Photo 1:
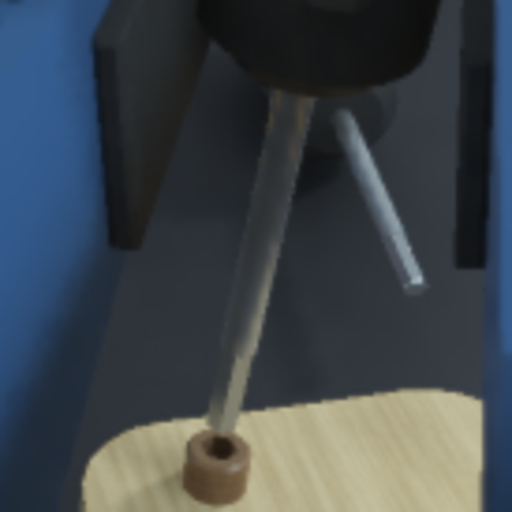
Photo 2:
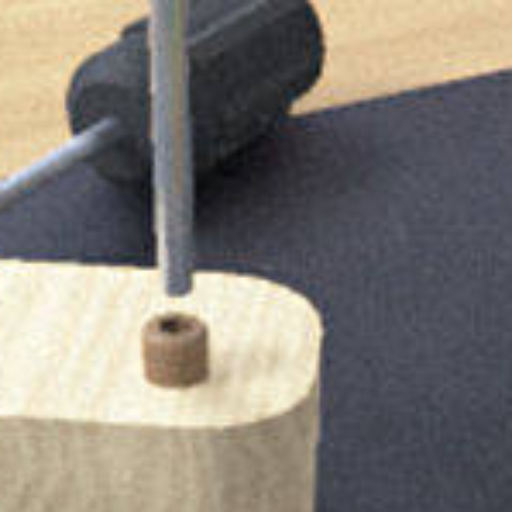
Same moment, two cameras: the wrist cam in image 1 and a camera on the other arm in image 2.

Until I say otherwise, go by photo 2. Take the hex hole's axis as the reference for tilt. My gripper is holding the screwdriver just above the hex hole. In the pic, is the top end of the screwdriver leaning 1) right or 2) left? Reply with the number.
2

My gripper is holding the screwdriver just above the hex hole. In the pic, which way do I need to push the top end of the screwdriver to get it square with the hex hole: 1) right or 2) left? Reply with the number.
1

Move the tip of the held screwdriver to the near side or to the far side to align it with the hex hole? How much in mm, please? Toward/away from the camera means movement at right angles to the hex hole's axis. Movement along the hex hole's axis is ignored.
0 mm

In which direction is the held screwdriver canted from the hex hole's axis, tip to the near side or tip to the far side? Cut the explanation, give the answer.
near side

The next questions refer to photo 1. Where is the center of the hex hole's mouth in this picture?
(219, 447)

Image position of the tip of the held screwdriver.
(221, 423)

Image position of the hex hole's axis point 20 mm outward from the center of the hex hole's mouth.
(241, 281)

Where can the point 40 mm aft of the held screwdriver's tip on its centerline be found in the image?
(301, 67)

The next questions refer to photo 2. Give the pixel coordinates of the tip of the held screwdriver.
(177, 292)

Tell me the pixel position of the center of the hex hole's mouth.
(175, 325)

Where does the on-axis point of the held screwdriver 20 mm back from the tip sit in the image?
(169, 72)

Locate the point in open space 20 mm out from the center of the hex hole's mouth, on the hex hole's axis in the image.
(175, 115)

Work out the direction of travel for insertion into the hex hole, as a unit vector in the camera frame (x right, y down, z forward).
[-0.03, 0.81, 0.58]

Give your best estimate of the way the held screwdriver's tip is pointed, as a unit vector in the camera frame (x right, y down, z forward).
[0.01, 0.85, 0.53]

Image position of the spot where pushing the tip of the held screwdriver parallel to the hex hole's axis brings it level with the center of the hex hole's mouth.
(177, 325)

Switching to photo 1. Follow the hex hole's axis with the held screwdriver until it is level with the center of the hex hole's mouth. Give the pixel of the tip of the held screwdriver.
(218, 448)
